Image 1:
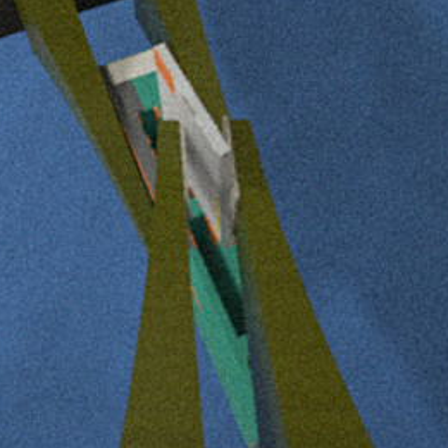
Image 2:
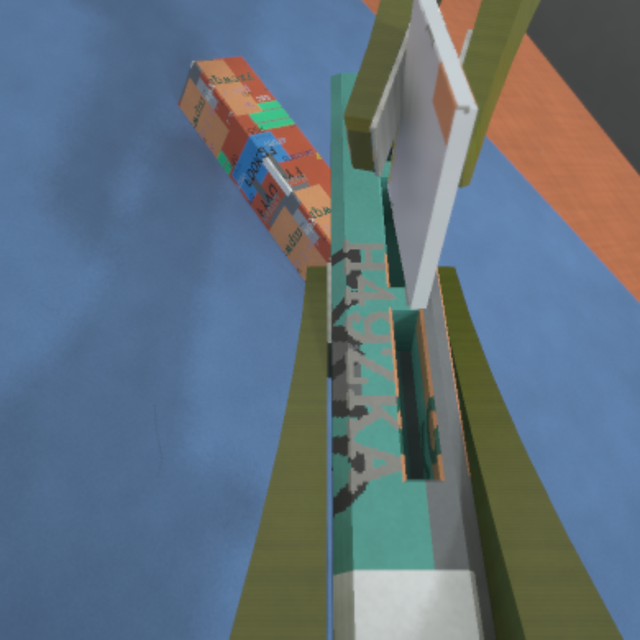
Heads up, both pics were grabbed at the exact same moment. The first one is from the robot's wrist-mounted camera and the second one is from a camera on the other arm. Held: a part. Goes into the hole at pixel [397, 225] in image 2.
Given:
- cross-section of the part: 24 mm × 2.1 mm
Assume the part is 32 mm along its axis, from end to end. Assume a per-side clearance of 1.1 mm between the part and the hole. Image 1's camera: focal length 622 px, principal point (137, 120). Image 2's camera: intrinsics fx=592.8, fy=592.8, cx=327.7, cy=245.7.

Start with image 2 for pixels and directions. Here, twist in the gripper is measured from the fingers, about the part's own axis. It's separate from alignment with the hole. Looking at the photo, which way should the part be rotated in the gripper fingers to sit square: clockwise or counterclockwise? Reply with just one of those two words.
clockwise

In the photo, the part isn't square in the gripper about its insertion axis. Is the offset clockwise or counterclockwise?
Counterclockwise

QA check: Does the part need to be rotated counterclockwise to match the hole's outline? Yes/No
No

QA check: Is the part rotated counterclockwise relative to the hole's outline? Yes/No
Yes

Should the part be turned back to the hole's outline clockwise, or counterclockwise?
clockwise

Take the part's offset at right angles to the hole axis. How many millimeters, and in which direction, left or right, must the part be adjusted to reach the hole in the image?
2 mm, left

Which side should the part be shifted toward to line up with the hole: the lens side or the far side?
the far side

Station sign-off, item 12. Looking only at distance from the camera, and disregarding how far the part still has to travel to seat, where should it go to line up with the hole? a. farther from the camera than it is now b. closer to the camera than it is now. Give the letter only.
a

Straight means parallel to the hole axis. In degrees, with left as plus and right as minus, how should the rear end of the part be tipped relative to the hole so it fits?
+2°

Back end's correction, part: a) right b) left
b

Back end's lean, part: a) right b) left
a
